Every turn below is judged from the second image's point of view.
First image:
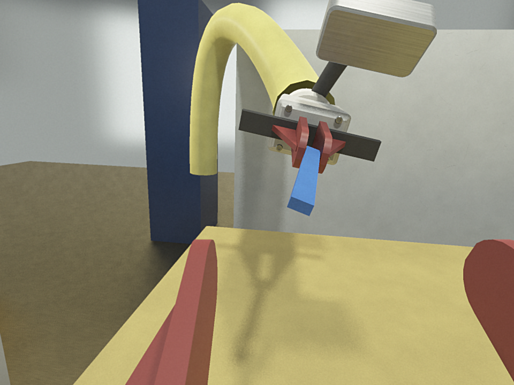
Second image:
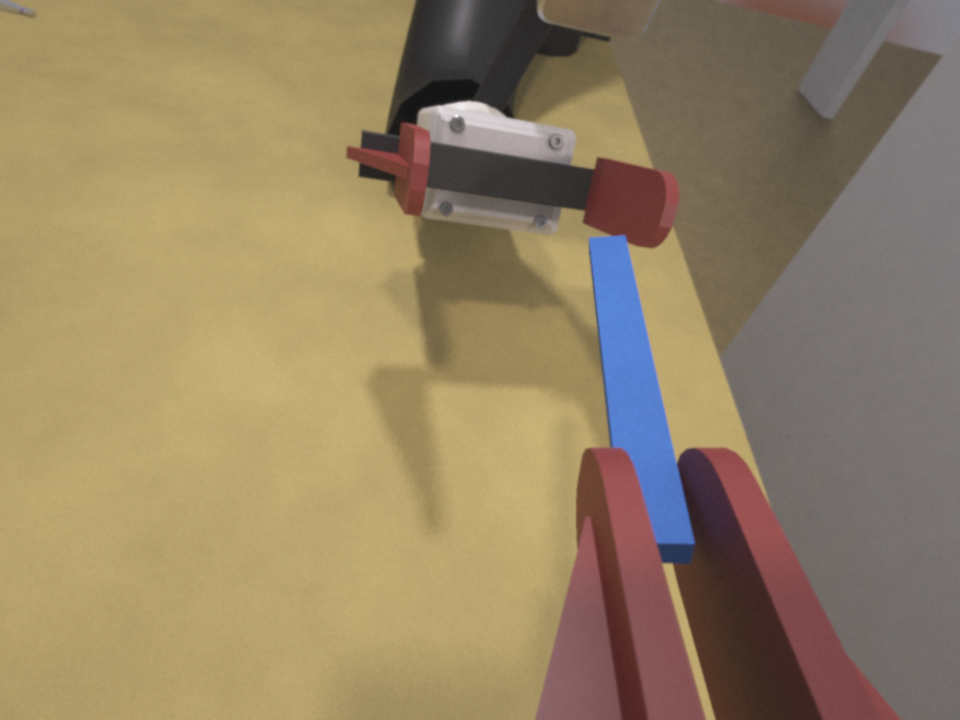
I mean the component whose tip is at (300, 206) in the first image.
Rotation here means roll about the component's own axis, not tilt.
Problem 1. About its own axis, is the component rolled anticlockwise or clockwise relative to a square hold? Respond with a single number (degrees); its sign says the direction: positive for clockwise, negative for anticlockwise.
-7
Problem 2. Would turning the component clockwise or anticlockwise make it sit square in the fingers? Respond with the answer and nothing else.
Clockwise
